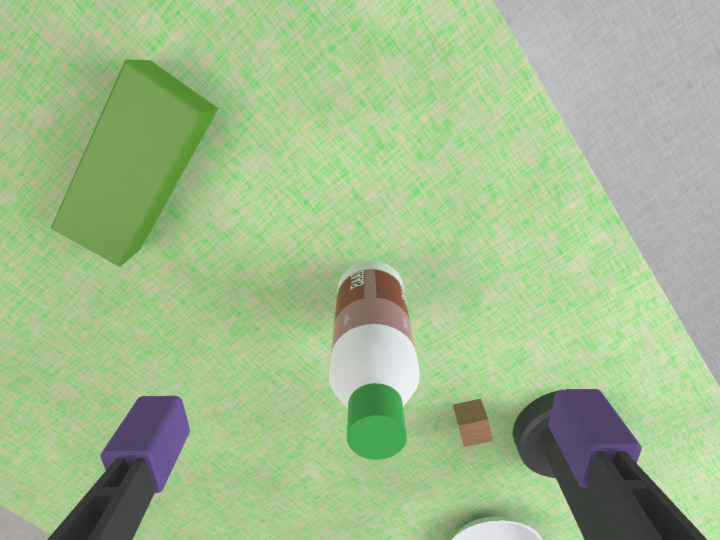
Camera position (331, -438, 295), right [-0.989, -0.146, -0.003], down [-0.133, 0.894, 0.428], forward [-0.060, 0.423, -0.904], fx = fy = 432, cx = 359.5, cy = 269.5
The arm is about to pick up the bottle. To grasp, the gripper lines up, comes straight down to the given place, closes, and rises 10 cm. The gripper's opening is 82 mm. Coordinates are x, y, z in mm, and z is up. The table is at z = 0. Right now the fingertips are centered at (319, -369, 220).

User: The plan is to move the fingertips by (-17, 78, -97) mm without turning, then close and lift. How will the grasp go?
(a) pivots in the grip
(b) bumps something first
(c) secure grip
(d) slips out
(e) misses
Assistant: c

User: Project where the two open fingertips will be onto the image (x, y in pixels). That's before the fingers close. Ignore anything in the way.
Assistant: (294, 393) and (456, 390)

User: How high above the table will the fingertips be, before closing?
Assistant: 123 mm
